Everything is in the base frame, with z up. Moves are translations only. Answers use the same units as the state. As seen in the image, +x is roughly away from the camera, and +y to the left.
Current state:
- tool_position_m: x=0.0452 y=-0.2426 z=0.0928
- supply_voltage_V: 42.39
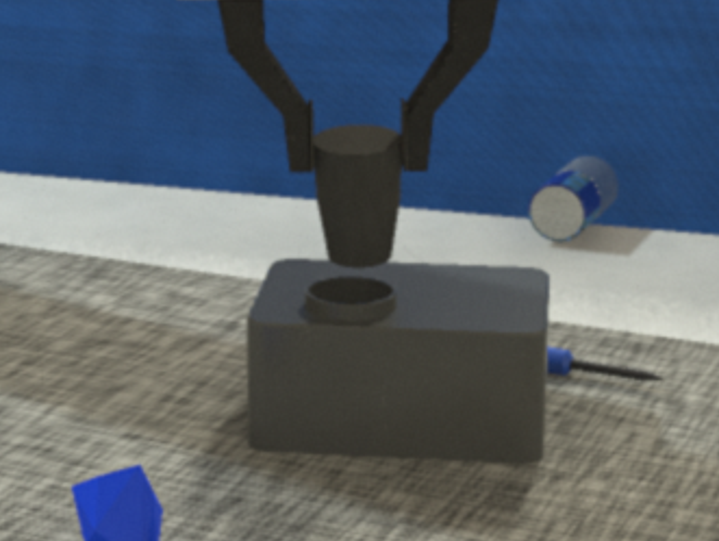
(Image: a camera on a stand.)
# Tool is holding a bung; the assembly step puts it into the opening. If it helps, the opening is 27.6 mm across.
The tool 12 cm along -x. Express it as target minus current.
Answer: x=-0.1200 y=0.0000 z=0.0000
